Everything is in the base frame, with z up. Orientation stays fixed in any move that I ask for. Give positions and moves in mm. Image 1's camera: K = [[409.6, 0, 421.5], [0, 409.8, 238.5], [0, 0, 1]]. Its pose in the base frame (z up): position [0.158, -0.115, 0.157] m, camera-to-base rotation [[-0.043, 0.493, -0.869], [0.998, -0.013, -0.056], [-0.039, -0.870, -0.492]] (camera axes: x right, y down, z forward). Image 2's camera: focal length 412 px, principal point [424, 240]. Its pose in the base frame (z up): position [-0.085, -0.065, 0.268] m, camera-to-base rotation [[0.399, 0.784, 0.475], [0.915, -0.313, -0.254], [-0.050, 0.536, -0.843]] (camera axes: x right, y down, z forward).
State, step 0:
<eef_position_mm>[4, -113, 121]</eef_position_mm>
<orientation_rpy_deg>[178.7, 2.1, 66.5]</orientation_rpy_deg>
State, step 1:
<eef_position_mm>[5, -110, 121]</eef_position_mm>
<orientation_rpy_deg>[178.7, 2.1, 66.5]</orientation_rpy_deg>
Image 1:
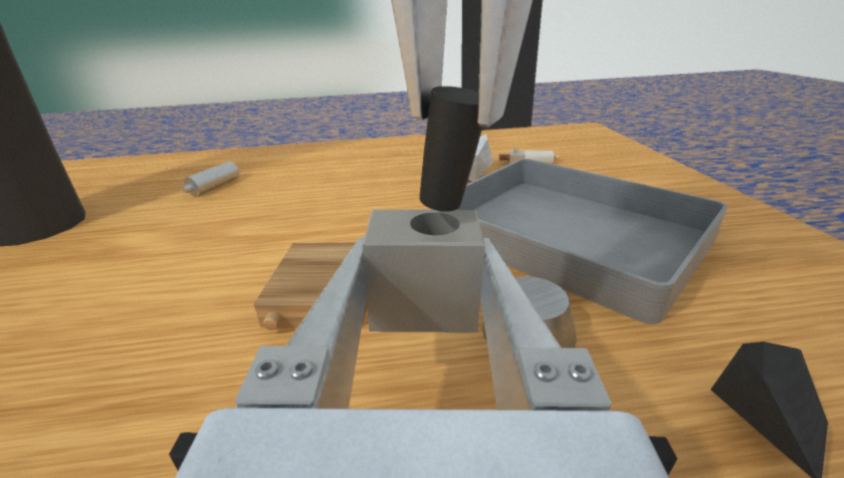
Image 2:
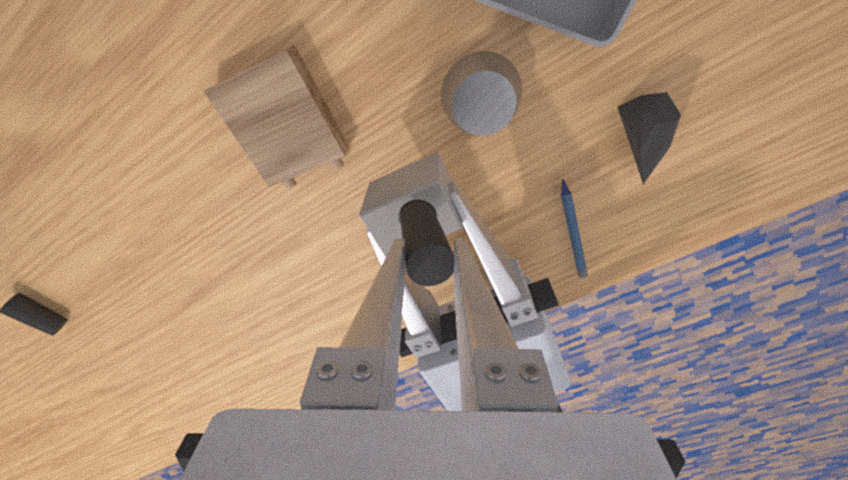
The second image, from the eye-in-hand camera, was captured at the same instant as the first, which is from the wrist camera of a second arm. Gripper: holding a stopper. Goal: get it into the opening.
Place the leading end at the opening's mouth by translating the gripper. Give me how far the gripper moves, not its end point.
[4, -2, -8]
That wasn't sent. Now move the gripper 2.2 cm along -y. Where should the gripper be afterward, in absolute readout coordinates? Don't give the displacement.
[5, -132, 121]
